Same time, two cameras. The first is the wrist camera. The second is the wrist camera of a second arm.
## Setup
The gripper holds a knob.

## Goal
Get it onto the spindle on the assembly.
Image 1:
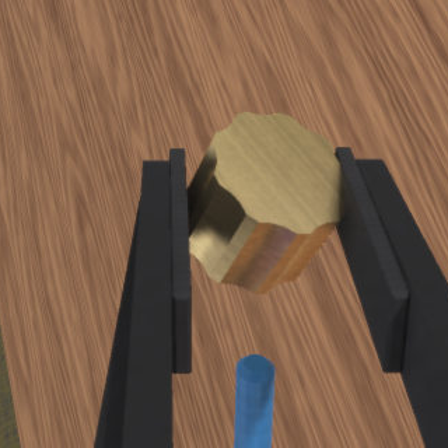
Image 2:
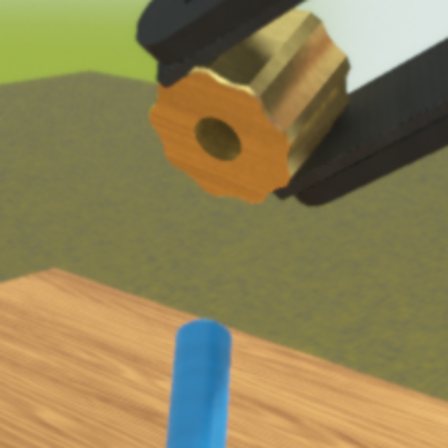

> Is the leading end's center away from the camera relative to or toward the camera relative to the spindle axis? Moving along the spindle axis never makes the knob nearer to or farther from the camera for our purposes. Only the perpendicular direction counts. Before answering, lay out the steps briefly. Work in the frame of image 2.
Image 2: leading end at (217, 139), spindle at (204, 329)
Image 1: leading end at (242, 231), spindle at (255, 362)
Let g be the gap along the axis, d the offset away from image 2's camera, and s the offset to the right in image 2
s ≈ -0.1 mm
In image 2 it looks 24.1 mm out along the axis: 0.78 g - 0.63 d = 24.1
In image 1 it looks 18.4 mm out along the axis: 0.74 g + 0.5 d - 0.45 s = 18.4
Solving: g = 27.6 mm, d = -4.1 mm
Answer: toward
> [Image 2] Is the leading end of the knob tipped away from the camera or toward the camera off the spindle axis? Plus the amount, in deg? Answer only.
away, 1°
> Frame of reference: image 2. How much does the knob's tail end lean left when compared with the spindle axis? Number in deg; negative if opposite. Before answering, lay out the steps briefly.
Leading end at (217, 139)
10 mm back along its center line: (256, 92)
If it were straight, that would be at (221, 86)
The difference has a component of 35.4 px right
At about 7.75 px/mm, that's 35.4 / 7.75 = 4.6 mm
Its tail end leans asin(4.6 / 10) = 27° that way, so its leading end points left
Answer: -27
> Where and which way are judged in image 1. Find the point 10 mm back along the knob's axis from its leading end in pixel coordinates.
(265, 194)
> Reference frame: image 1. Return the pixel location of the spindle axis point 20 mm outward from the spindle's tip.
(259, 263)
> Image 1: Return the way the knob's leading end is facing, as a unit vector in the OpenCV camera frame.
[-0.27, 0.69, 0.67]
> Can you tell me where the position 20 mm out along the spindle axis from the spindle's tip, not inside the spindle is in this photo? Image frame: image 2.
(213, 205)
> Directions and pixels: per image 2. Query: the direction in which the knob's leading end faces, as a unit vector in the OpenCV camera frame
[-0.57, 0.69, -0.45]
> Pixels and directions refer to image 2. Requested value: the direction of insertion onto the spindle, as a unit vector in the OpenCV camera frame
[-0.13, 0.80, -0.58]
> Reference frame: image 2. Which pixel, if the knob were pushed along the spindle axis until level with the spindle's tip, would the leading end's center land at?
(205, 307)
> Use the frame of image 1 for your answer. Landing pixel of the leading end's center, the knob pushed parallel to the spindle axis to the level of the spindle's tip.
(238, 374)
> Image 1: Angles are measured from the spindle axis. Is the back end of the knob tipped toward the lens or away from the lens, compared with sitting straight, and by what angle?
Toward the lens, 20°
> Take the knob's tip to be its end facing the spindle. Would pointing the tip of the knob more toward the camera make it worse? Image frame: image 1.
No
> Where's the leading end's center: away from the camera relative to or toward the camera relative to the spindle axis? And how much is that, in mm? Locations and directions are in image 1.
toward, 2.9 mm
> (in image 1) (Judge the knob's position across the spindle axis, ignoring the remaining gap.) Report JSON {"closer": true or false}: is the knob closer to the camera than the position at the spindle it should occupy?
{"closer": true}
